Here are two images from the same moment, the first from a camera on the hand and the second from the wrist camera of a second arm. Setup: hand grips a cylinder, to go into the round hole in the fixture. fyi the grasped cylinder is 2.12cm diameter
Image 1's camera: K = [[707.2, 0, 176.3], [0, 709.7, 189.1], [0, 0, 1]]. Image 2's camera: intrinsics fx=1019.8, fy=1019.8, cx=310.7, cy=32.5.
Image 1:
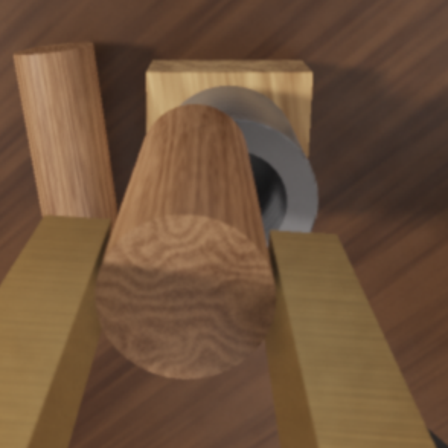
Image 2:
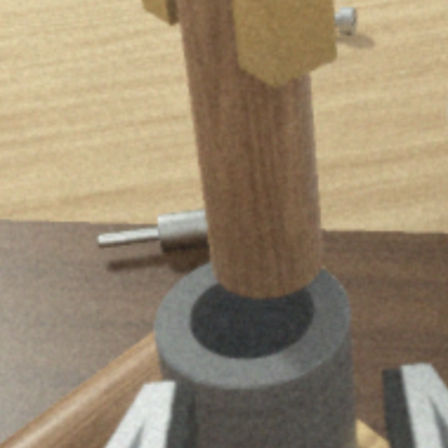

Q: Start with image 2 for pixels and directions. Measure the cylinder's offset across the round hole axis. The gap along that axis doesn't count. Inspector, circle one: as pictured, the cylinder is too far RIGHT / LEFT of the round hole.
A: Right
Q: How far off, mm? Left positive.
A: -4 mm
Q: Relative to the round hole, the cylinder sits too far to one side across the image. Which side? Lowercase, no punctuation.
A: right
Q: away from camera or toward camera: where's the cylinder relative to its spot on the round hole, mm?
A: away from camera, 12 mm
